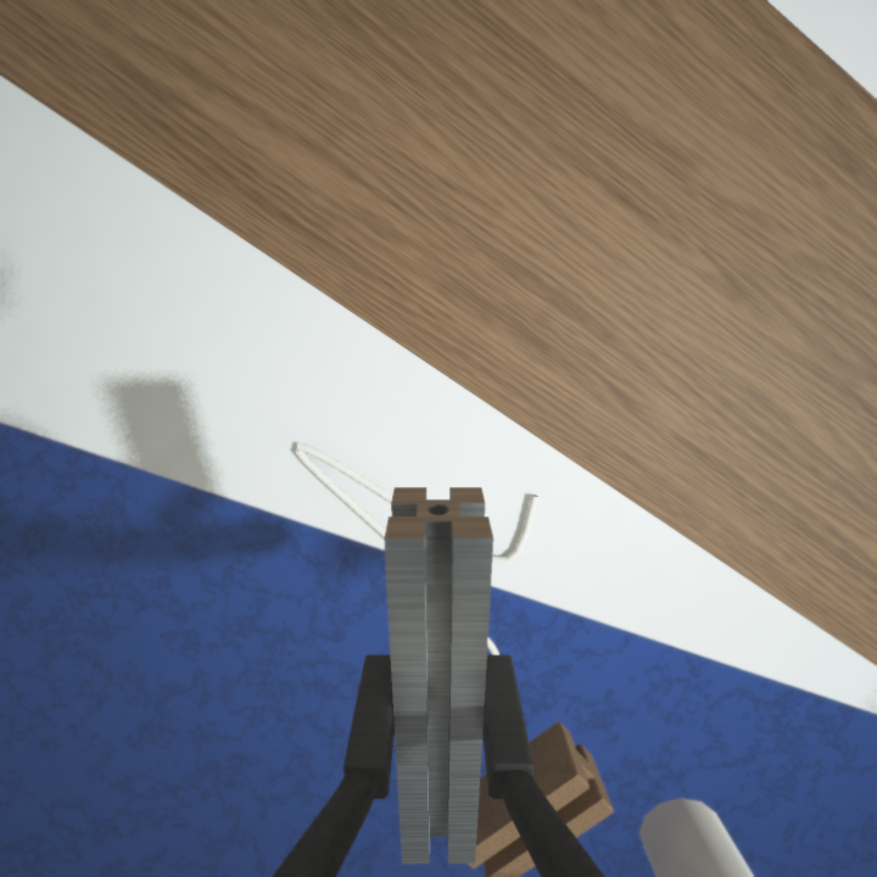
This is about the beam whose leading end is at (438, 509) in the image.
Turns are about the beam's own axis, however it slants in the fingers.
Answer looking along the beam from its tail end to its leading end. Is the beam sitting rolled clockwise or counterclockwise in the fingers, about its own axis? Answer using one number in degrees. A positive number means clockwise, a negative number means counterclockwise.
1
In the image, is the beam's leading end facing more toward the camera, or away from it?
Toward
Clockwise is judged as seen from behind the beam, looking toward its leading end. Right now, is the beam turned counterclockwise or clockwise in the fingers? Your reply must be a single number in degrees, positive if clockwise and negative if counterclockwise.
1
